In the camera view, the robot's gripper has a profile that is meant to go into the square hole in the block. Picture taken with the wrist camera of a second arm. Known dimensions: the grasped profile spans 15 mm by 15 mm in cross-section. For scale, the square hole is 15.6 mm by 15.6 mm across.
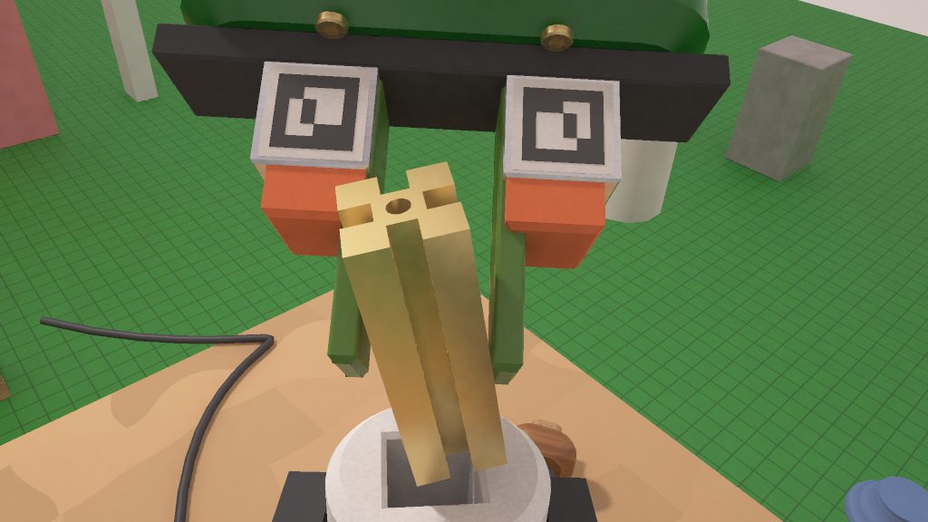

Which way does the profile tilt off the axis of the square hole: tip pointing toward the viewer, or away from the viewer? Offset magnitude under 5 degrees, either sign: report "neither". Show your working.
If it were straight, the profile would be seen about 47° from end-on
It's seen about 35° from end-on
Its rear end leans 47 - 35 = 12° toward the viewer, so its tip points away from the viewer
Answer: away

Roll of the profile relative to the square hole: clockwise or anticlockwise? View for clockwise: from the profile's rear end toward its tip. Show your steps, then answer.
Across its tip, its midline runs from (410, 447) to (496, 426)
Matched to the square hole, that would run from (410, 444) to (497, 429)
So it's rolled about 5° anticlockwise
Answer: anticlockwise

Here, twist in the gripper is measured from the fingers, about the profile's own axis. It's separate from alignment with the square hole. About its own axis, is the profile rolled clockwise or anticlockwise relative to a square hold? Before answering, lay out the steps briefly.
Across its tip, its midline runs from (410, 447) to (496, 426)
Square in the fingers, that would run from (410, 439) to (497, 434)
So it's rolled about 13° anticlockwise
Answer: anticlockwise

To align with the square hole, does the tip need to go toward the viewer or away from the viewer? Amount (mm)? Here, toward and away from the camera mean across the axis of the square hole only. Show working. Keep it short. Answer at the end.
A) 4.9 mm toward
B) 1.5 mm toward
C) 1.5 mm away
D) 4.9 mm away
Tip at (453, 436), square hole at (432, 465)
Gap along the axis ≈ 5.4 mm
Pushed straight in, it lands at (452, 460)
Its miss has a component of 6.2 px away from the viewer
Scale that way ≈ 4.27 px/mm
Offset = 6.2 / 4.27 = 1.5 mm
Answer: B

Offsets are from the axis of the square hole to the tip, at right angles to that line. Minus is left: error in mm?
3.3 mm

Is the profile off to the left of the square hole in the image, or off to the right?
It's off to the right.
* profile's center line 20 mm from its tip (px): (435, 360)
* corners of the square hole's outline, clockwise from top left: (386, 435), (472, 432), (484, 499), (387, 503)
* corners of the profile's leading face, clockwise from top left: (404, 412), (487, 392), (507, 463), (417, 486)
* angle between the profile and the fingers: 59 degrees
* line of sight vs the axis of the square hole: 45 degrees
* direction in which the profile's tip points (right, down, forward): [0.13, 0.75, 0.65]
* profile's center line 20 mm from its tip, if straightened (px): (459, 339)
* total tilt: 16 degrees
